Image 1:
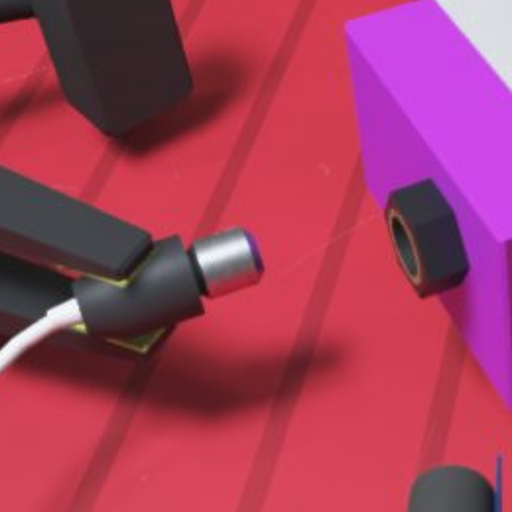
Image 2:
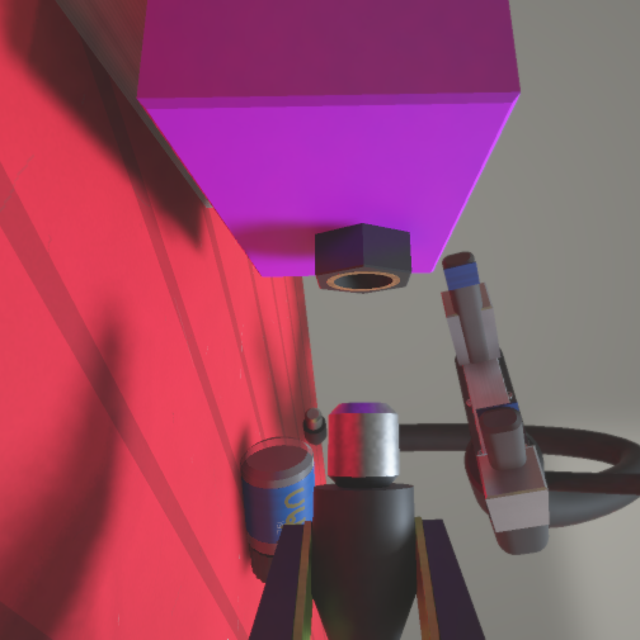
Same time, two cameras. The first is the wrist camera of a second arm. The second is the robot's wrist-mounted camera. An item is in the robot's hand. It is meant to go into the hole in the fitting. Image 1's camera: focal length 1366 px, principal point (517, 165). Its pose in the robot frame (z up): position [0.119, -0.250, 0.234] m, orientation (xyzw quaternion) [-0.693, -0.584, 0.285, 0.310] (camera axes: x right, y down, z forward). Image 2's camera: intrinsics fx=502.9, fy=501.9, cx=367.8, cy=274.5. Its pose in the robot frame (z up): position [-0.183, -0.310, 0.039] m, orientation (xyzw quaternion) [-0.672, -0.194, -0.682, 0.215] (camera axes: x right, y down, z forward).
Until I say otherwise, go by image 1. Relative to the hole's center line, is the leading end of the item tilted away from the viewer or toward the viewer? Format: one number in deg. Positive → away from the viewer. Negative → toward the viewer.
-2.8
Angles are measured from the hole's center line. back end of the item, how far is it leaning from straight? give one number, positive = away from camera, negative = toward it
+2.8°
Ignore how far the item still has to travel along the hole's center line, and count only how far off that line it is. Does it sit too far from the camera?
Yes.
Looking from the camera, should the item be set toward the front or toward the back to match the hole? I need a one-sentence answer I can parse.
It should be set toward the front.
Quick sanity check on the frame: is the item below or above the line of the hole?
Above
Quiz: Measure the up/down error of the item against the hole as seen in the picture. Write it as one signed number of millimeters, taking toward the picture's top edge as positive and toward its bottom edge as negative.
+9.1 mm
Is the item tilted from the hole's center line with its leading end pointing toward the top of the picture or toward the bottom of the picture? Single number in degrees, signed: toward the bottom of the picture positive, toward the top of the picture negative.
0.8
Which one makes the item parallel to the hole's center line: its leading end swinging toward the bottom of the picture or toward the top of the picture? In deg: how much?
up, 0.8°
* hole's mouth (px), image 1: (404, 246)
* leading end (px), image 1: (257, 251)
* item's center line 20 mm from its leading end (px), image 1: (163, 283)
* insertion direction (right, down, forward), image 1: [0.89, -0.31, 0.32]
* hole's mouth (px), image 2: (363, 281)
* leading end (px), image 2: (363, 404)
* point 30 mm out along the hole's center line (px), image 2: (367, 419)
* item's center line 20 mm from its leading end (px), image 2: (363, 524)
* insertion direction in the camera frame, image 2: [-0.03, -0.96, 0.27]
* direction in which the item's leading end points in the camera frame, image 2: [-0.01, -0.95, 0.32]
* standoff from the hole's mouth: 27.2 mm
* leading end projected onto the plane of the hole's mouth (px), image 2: (359, 263)
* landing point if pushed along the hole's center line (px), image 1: (379, 209)
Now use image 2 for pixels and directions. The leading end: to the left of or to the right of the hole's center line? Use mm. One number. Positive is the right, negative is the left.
-0.7
